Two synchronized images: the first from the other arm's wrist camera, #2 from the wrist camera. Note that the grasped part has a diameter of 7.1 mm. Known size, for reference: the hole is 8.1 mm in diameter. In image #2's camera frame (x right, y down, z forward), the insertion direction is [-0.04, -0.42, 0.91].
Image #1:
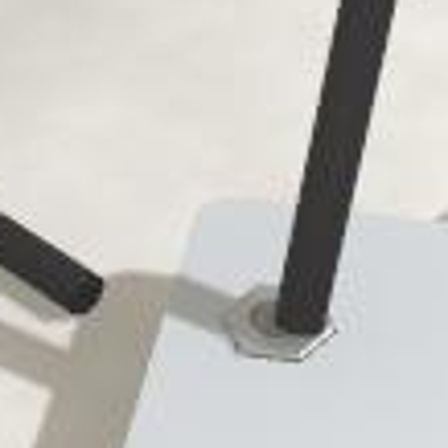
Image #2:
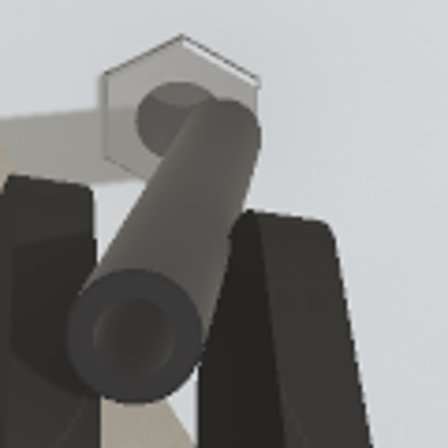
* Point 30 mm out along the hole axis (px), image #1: (285, 148)

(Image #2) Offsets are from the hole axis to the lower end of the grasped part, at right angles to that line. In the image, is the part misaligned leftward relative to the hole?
No

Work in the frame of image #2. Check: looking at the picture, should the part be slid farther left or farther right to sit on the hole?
Farther left
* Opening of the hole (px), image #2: (179, 121)
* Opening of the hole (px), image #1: (278, 318)

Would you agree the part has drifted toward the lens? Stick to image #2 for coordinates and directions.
No

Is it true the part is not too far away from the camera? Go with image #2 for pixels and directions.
No
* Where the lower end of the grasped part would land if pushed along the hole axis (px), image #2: (222, 129)

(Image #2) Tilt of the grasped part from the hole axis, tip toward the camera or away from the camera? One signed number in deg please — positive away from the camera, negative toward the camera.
+19.3

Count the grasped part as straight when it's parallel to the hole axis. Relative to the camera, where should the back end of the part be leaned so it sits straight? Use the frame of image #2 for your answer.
Away from the camera
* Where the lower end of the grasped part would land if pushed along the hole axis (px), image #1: (297, 333)
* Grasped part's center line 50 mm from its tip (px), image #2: (184, 224)
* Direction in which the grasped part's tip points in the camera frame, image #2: [0.00, -0.09, 1.00]
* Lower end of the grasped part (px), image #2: (222, 137)
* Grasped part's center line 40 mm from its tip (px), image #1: (357, 50)
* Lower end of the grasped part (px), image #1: (298, 324)

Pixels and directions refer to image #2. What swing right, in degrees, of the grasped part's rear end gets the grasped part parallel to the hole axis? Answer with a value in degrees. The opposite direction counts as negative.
+3.4
